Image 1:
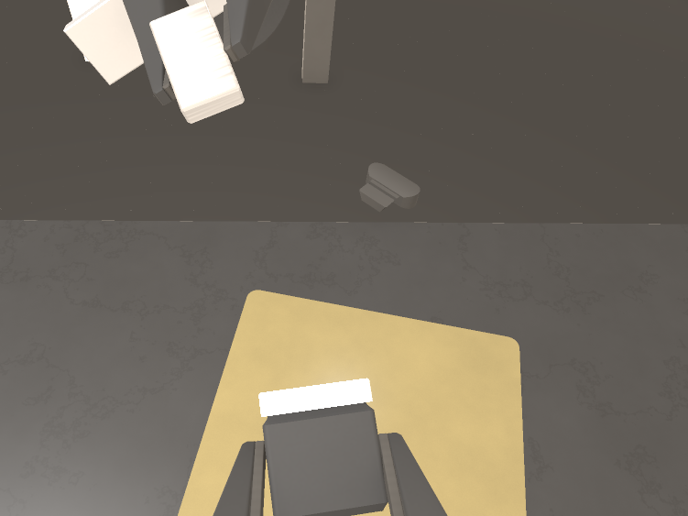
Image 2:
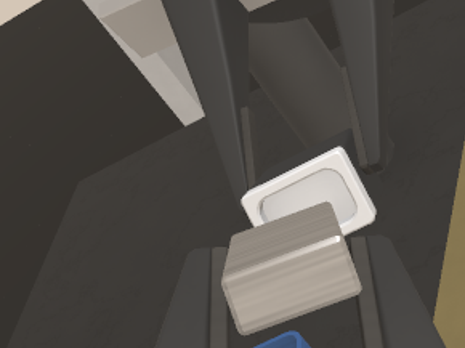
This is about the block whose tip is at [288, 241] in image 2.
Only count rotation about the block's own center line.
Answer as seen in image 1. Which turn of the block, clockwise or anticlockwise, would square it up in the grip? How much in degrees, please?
16 degrees anticlockwise
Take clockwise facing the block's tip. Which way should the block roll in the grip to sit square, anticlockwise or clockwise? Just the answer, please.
anticlockwise
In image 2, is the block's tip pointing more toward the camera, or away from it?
away
